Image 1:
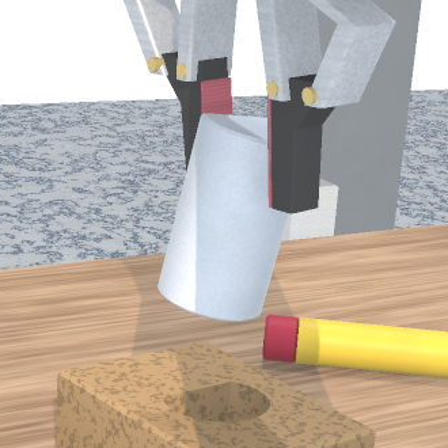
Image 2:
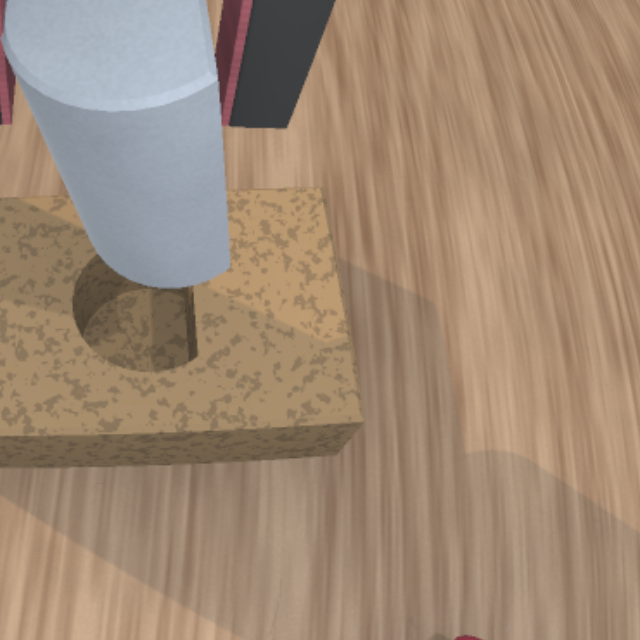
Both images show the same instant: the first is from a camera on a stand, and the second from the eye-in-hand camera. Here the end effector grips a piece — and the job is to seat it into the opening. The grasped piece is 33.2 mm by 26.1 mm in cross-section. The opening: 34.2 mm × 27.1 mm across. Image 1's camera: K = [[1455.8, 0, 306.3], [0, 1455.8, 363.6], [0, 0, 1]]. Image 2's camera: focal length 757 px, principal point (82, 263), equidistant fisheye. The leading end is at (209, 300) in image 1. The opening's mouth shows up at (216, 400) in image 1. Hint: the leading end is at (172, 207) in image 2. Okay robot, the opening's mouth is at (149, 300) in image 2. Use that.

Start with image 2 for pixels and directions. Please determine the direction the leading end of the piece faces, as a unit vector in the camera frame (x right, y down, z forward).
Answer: [0.20, 0.39, 0.90]
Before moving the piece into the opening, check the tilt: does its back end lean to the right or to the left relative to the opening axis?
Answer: left
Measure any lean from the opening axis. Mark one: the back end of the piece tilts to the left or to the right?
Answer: left
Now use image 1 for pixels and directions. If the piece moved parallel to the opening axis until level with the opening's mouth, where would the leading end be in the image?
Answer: (201, 396)
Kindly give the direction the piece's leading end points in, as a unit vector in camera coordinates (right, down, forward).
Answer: [-0.27, 0.89, 0.36]
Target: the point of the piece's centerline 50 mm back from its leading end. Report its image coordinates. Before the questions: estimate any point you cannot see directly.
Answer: (250, 147)
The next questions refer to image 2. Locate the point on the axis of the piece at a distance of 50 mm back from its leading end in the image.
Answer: (136, 33)
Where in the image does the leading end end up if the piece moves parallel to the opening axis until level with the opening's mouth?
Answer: (168, 290)
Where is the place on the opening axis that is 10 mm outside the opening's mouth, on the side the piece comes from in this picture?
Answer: (149, 278)
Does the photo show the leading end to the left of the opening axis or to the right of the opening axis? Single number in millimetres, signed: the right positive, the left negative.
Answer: +4.2
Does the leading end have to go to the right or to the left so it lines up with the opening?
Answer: left
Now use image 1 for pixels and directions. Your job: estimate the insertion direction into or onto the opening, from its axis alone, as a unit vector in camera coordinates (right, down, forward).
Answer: [-0.09, 0.93, 0.36]
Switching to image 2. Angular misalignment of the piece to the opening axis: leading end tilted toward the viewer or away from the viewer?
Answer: away
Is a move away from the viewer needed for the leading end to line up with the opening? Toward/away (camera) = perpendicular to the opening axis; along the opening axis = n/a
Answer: no
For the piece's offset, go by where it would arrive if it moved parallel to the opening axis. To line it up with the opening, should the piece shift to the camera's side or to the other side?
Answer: the camera's side
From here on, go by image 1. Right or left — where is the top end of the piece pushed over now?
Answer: It is pushed over to the right.
